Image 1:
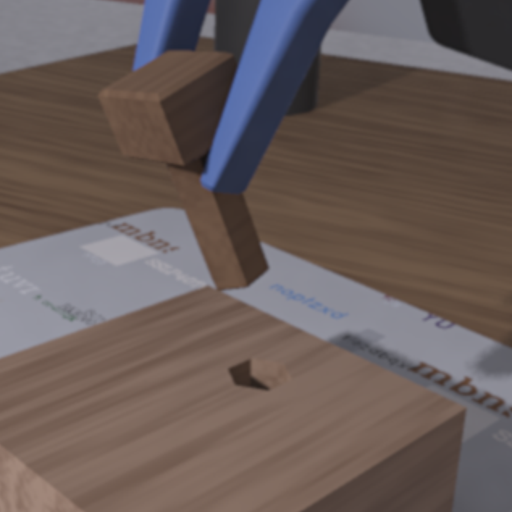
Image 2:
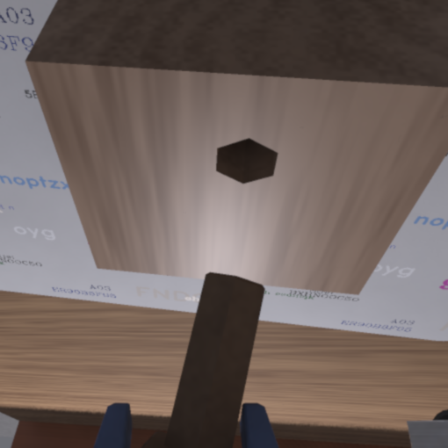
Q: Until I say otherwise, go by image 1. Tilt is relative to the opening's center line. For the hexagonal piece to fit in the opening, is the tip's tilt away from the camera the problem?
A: Yes
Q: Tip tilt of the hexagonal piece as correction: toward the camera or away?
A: As correction, the tip should be tilted 8.0° toward the camera.
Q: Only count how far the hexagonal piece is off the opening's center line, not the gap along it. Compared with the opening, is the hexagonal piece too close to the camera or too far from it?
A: Too close
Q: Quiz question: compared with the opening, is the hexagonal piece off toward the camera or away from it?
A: Toward it
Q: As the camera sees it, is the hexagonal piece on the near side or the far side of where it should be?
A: the near side
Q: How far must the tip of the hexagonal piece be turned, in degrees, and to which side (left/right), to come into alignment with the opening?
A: 19.4 degrees, left
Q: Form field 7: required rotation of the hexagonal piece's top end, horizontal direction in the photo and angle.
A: Right, 19.4°
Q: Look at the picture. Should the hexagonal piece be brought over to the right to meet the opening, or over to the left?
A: right
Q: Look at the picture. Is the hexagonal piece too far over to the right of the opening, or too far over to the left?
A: left
